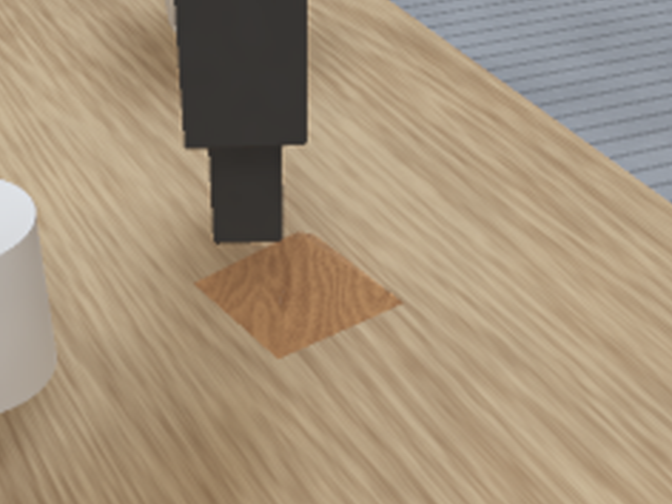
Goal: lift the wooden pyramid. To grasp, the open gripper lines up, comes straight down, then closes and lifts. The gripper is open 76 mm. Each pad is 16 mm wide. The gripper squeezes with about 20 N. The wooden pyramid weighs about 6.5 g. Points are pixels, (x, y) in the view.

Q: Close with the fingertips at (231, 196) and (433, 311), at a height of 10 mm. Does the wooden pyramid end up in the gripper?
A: No
